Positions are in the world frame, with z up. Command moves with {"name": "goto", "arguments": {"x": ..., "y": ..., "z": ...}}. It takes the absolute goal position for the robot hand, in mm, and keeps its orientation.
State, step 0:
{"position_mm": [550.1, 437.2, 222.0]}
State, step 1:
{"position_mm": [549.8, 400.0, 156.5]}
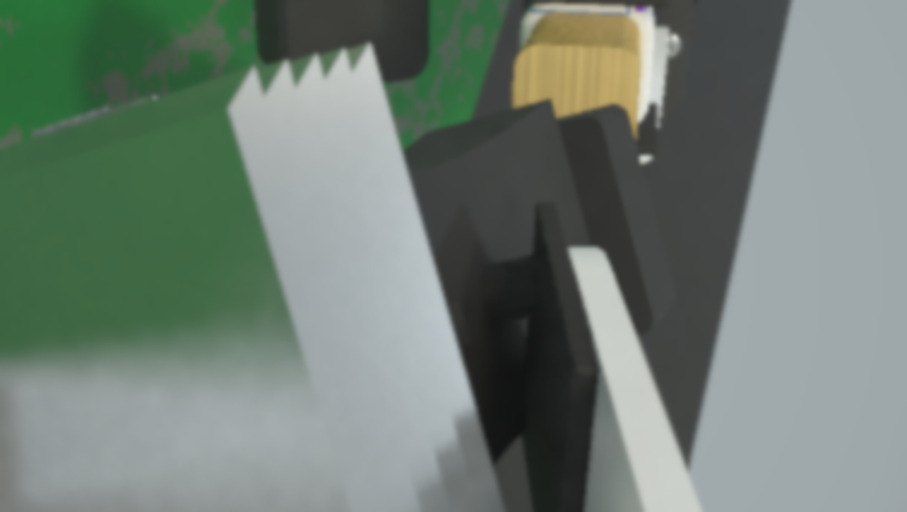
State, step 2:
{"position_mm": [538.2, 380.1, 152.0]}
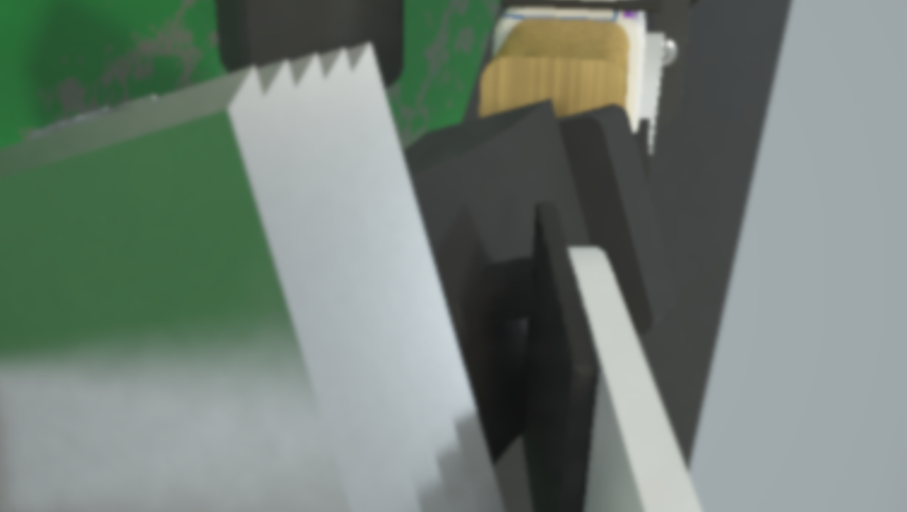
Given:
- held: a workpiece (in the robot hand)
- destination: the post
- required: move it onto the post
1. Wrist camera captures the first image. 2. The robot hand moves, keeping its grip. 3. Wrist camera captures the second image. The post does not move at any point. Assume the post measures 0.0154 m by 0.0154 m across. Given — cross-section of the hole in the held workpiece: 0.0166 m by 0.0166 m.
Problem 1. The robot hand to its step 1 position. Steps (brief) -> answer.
Now at [538.2, 380.1, 152.0]
Move by [11.6, 19.9, 4.5]
x: 538.2 + 11.6 = 549.8
y: 380.1 + 19.9 = 400.0
z: 152.0 + 4.5 = 156.5
=> {"name": "goto", "arguments": {"x": 549.8, "y": 400.0, "z": 156.5}}
